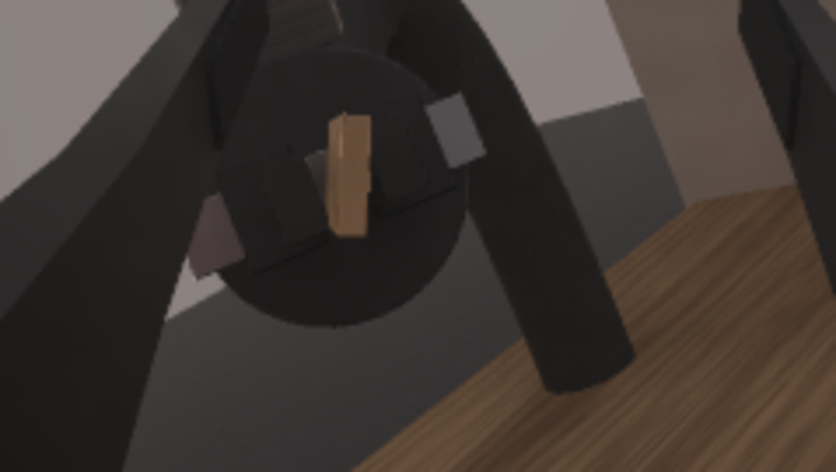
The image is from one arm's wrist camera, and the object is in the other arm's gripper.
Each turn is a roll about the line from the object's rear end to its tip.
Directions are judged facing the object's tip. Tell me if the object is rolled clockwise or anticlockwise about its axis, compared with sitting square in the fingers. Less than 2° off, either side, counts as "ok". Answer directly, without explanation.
Clockwise
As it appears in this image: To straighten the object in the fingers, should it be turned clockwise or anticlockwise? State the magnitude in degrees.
24.8° anticlockwise
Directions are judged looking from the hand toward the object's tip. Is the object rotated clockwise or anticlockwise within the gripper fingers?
Anticlockwise
